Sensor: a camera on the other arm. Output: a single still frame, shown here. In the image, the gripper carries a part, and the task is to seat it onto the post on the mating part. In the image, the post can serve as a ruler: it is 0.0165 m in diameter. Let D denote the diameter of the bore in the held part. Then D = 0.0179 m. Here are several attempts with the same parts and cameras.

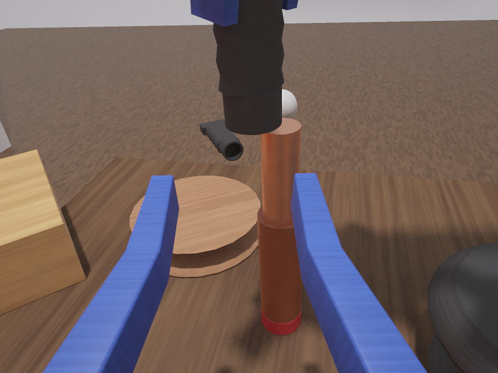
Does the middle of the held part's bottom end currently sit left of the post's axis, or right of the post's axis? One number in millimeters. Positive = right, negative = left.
-11

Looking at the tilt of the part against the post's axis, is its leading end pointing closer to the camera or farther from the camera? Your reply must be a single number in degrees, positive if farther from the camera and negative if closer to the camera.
0

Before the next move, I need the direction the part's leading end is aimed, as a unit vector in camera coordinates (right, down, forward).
[0.06, 0.83, 0.55]

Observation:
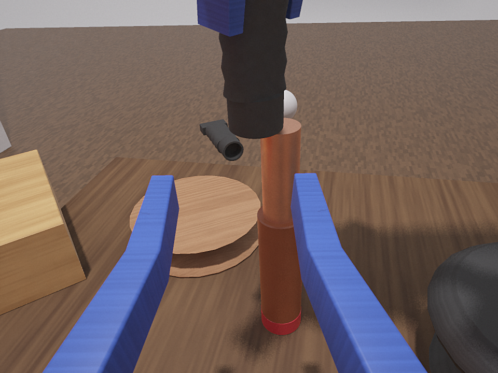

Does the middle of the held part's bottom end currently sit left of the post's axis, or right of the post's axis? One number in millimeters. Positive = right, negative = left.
-10

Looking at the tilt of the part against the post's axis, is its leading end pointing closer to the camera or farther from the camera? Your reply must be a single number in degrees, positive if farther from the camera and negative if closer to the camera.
2

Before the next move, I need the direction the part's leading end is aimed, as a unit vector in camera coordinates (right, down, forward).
[0.04, 0.81, 0.59]

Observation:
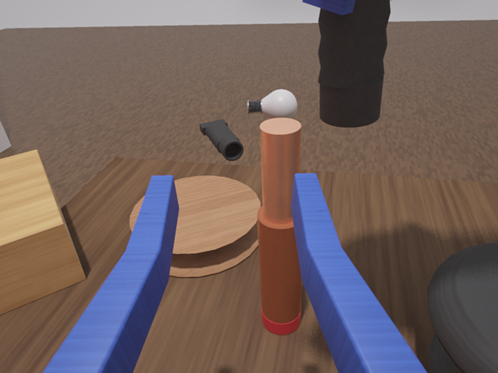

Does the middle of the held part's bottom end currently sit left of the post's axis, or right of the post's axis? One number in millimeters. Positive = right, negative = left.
26

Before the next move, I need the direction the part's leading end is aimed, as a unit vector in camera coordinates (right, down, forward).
[0.10, 0.83, 0.54]

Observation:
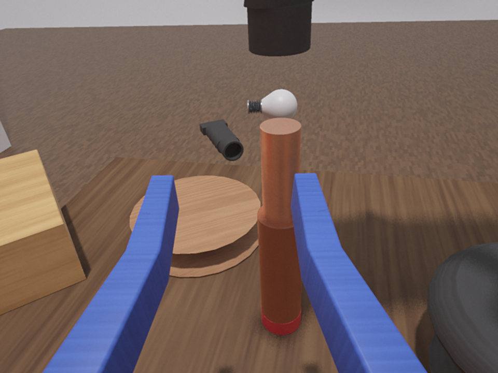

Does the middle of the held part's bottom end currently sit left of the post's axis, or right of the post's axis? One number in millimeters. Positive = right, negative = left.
0

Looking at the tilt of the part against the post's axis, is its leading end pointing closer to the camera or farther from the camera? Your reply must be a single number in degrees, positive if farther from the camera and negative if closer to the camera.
0

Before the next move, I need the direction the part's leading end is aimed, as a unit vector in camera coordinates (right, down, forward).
[0.06, 0.83, 0.55]
